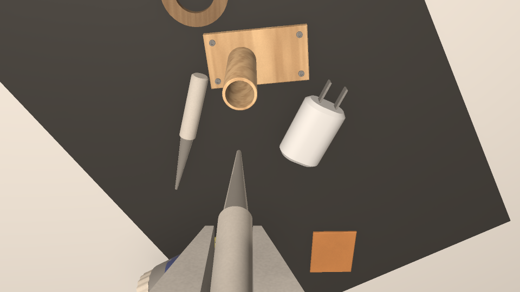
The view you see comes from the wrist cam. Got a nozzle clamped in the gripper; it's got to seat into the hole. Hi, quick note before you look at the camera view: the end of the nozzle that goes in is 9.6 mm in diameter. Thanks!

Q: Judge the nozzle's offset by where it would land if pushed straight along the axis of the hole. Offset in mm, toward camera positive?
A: -6 mm
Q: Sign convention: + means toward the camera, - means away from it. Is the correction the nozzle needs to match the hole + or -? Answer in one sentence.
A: The correction is +.
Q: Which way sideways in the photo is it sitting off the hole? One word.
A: right
